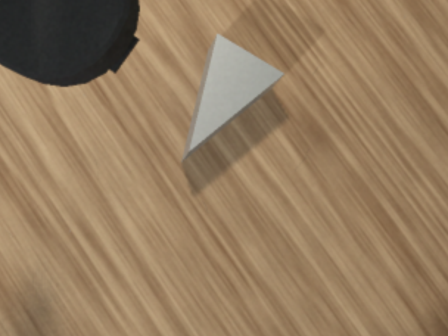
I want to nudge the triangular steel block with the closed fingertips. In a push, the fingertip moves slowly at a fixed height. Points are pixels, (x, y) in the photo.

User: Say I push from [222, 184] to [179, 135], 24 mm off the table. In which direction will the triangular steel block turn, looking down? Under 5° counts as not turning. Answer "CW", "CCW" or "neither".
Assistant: CW
